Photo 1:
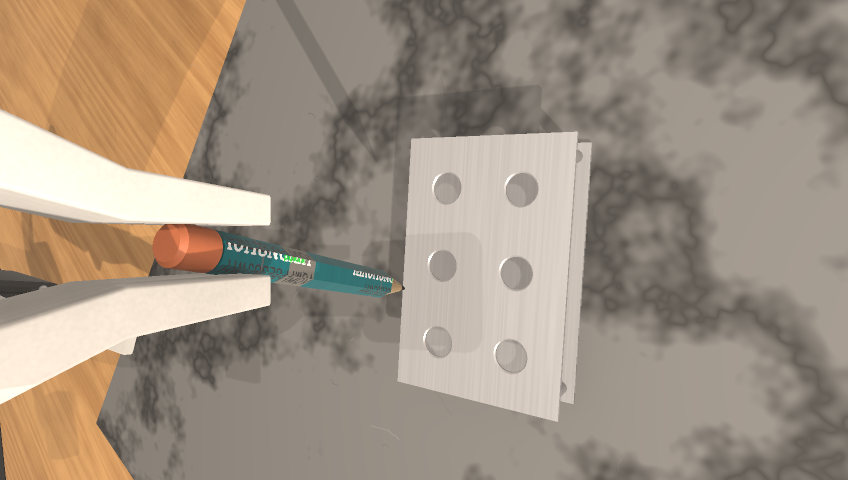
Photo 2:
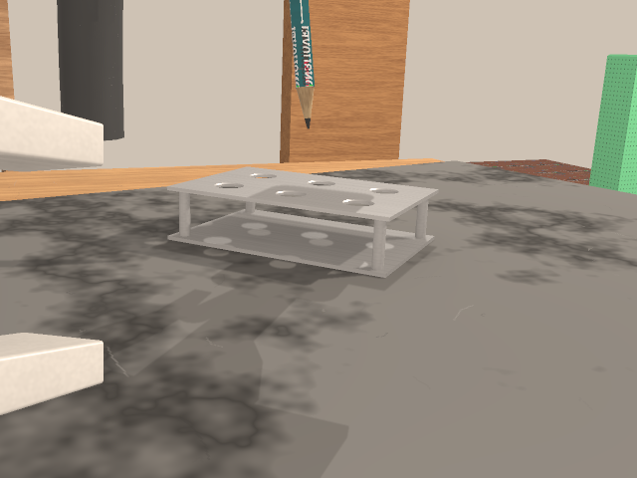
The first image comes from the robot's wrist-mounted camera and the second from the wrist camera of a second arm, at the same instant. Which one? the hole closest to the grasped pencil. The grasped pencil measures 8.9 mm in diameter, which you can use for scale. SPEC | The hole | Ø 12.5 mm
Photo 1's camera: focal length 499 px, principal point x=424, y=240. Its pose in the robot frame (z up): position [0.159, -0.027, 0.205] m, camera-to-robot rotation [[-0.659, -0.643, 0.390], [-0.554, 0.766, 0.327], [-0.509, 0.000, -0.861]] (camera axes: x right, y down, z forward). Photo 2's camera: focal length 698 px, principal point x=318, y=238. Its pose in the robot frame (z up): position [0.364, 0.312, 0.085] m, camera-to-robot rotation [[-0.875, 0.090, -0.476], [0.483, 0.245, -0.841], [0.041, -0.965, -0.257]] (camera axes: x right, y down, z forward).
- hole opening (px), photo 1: x=441, y=265
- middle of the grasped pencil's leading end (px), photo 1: x=404, y=288
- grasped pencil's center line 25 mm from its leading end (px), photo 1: x=370, y=281
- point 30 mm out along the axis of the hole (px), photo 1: x=401, y=269
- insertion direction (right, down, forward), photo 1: [0.51, 0.00, 0.86]
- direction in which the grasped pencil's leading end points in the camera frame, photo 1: [0.39, 0.17, 0.90]
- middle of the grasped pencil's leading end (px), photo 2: x=308, y=128
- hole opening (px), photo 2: x=291, y=193
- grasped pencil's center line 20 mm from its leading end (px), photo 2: x=304, y=80
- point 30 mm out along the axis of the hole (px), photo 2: x=293, y=124
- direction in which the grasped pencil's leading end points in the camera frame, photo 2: [0.07, 0.99, 0.08]
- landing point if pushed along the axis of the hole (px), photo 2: x=305, y=195
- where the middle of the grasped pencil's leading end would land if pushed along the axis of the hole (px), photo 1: x=442, y=282

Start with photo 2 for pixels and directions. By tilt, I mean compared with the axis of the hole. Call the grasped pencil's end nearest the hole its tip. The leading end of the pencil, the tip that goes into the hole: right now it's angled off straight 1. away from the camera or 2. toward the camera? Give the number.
2

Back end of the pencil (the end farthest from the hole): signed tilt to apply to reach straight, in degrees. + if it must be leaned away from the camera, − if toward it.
-10.2°

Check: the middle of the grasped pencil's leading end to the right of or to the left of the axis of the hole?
right

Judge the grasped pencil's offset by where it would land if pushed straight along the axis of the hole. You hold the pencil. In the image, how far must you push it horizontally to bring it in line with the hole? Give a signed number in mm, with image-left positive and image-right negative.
+6.5 mm

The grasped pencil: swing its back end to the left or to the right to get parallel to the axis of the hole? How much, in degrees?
6.4° right

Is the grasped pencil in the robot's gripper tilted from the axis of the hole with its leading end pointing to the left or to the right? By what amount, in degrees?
6.4° right

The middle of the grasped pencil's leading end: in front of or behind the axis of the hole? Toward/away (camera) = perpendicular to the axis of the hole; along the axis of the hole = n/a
in front

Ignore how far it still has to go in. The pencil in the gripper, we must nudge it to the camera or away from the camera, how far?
Away from the camera, 2.6 mm.
